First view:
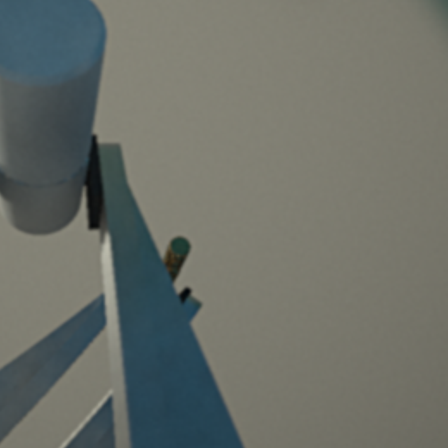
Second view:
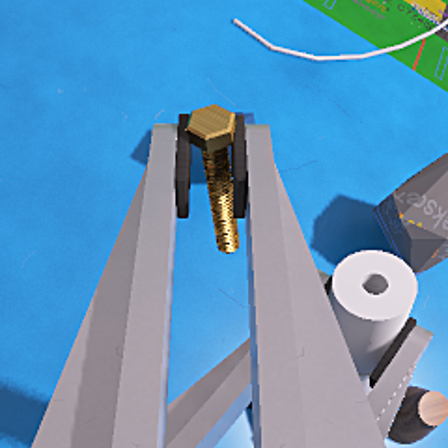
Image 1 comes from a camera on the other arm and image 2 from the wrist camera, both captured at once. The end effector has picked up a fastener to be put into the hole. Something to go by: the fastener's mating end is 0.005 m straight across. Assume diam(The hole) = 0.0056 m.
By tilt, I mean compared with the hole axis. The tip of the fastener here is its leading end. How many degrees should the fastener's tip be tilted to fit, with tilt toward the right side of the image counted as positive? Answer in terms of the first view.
3°
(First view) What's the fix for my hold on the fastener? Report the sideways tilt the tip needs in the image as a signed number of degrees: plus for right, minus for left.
3°
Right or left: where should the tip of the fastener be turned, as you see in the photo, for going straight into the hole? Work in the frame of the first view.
right
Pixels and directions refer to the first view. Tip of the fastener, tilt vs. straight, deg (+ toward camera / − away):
-5°
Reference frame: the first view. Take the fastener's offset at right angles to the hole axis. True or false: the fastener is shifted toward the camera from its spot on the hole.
True
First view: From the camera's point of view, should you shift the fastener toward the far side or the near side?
The far side
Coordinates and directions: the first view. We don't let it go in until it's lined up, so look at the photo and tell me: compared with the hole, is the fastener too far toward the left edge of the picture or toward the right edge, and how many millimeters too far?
Toward the right edge, 32.2 mm
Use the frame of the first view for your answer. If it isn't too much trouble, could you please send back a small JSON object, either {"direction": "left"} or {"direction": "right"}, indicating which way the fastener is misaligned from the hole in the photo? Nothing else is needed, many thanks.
{"direction": "right"}
